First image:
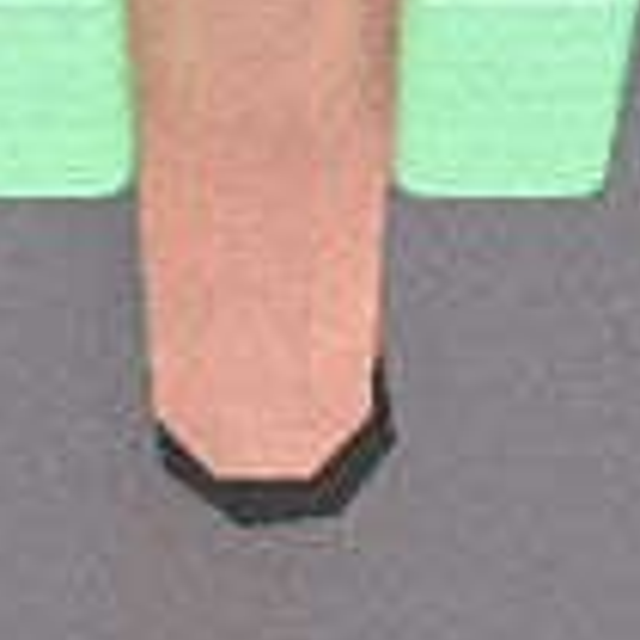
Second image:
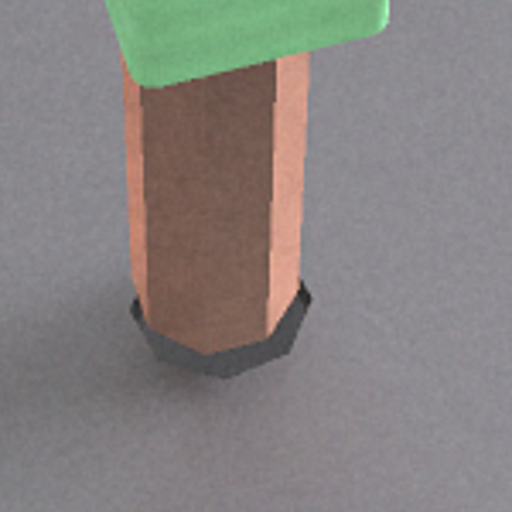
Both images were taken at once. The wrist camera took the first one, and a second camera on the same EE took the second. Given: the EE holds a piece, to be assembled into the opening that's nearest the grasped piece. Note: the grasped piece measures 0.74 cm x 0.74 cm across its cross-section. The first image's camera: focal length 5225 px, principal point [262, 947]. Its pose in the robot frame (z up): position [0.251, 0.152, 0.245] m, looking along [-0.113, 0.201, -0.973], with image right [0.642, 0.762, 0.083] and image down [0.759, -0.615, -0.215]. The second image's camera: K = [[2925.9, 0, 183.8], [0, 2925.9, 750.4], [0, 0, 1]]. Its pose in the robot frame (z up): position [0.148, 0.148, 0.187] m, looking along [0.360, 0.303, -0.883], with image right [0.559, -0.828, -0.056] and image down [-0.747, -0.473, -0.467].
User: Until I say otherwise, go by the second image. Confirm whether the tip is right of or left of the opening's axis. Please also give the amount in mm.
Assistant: 0.3 mm left

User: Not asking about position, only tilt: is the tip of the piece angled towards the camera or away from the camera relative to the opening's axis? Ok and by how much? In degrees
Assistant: 4° away

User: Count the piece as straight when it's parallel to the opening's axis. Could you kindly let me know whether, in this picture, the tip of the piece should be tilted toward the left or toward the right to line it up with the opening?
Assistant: The tip should be tilted toward the right.

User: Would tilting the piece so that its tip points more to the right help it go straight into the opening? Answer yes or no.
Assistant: yes
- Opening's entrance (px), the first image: [272, 408]
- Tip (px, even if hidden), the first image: [262, 378]
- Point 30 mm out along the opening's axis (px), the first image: [360, 83]
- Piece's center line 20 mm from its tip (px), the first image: [262, 183]
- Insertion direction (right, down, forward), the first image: [-0.08, 0.21, 0.97]
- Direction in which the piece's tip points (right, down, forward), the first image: [0.00, 0.19, 0.98]
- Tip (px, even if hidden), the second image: [214, 289]
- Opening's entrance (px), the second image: [221, 304]
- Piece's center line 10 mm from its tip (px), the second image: [214, 166]
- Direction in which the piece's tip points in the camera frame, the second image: [0.01, 0.40, 0.92]
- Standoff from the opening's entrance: 2.1 mm
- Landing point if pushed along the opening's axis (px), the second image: [216, 315]
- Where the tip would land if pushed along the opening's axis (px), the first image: [257, 397]

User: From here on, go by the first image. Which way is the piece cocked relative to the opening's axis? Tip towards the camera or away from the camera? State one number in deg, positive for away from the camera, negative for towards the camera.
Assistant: 3
